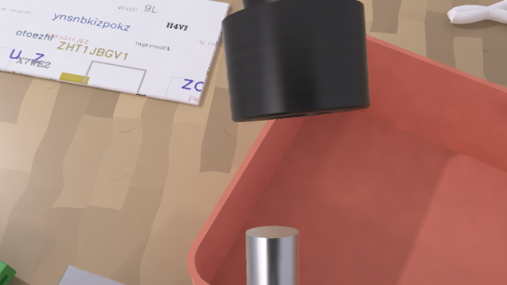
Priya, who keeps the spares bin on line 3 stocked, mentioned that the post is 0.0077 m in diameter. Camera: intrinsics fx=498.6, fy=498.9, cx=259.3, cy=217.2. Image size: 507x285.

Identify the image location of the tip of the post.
(272, 231)
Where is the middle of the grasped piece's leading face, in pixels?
(300, 115)
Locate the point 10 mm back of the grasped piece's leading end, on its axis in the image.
(292, 29)
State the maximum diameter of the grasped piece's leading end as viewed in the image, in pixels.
139
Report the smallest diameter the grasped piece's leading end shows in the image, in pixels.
4
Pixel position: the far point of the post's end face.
(272, 225)
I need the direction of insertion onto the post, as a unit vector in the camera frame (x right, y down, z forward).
[0.02, 0.98, 0.20]
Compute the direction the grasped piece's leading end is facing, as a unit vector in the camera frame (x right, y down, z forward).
[0.10, 0.98, 0.17]
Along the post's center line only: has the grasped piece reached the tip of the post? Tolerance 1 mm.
no
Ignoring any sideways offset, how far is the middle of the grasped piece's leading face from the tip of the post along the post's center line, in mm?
16 mm
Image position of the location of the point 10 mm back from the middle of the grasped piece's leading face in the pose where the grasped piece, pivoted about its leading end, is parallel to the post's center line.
(299, 28)
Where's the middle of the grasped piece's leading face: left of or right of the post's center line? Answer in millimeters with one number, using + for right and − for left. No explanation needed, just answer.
4
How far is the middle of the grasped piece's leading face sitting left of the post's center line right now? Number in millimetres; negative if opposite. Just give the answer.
-4
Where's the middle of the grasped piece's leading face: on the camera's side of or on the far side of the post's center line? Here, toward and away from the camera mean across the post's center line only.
camera's side
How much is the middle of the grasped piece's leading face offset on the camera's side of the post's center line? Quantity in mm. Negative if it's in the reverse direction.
8
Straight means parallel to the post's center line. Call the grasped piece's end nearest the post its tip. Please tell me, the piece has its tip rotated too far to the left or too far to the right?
Too far to the right.
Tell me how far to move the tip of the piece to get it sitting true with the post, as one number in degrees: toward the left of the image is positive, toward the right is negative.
5°
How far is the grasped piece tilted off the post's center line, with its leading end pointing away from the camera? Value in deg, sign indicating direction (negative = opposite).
-2
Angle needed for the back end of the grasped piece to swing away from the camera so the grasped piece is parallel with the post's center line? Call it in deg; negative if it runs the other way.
-2
